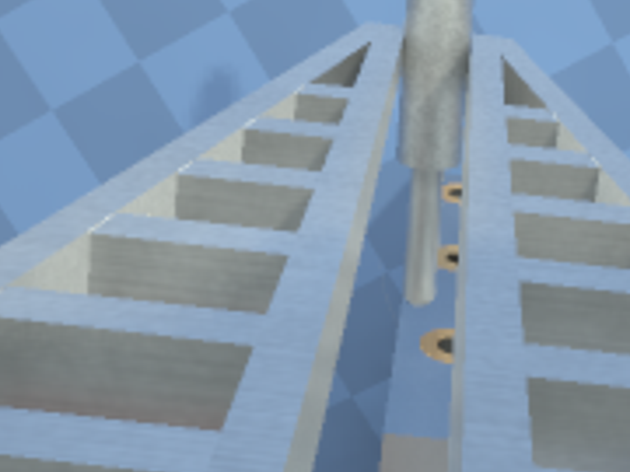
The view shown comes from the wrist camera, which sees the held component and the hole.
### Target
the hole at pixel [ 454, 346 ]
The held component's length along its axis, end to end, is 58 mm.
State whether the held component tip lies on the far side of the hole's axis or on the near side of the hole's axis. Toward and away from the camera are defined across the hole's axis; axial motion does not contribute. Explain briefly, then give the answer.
Tip at [418, 300], hole at [454, 346]
Gap along the axis ≈ 10.6 mm
Pushed straight in, it lands at [410, 378]
Its miss has a component of 37.2 px to the near side
Scale that way ≈ 3.99 px/mm
Offset = 37.2 / 3.99 = 9.3 mm
=> Near side

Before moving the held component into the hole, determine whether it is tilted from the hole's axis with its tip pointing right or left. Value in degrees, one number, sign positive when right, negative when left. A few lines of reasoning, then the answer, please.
Tip at [418, 300]
30 mm back along its center line: [435, 62]
If it were straight, that would be at [440, 65]
The difference has a component of 5.3 px left
At about 8.54 px/mm, that's 5.3 / 8.54 = 0.6 mm
Its tail end leans asin(0.6 / 30) = 1° that way, so its tip points right
=> 1

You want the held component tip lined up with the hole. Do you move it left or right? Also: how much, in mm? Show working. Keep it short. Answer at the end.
Tip at [418, 300], hole at [454, 346]
Gap along the axis ≈ 10.6 mm
Pushed straight in, it lands at [410, 378]
Its miss has a component of 40.7 px left
Scale that way ≈ 7.78 px/mm
Offset = 40.7 / 7.78 = 5.2 mm
=> 5.2 mm right

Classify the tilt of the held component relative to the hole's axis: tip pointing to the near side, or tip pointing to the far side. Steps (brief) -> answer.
If it were straight, the held component would be seen about 63° from end-on
It's seen about 66° from end-on
Its tail end leans 66 - 63 = 3° to the far side, so its tip points to the near side
=> Near side
